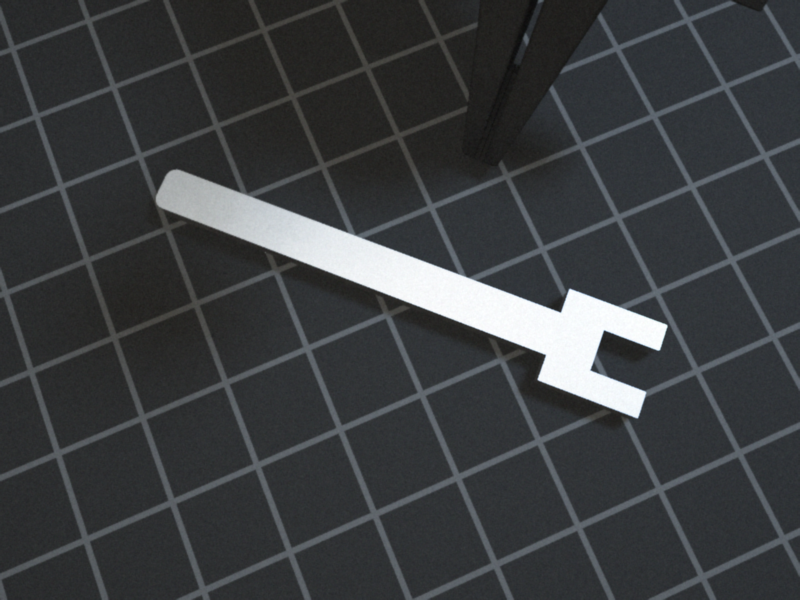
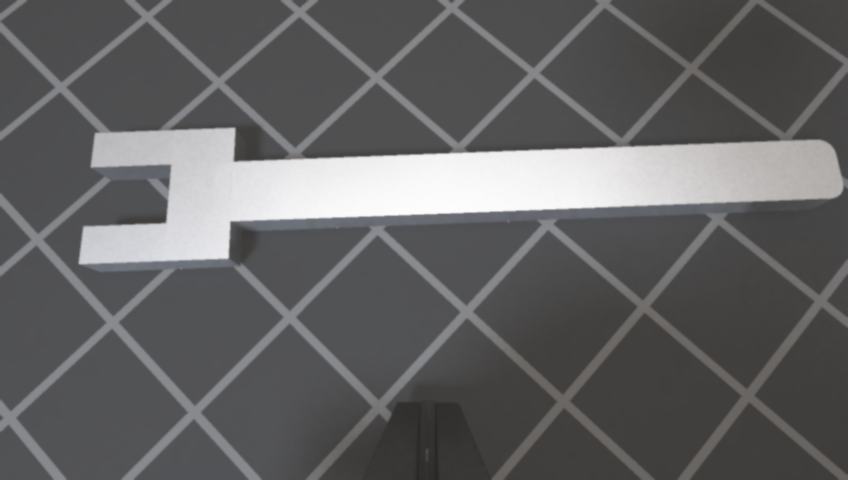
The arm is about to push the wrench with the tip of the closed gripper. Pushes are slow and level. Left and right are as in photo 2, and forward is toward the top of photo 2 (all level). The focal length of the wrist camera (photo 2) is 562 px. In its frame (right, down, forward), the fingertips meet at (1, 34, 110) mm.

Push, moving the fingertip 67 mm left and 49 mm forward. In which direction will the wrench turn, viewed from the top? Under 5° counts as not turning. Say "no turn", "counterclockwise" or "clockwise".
clockwise
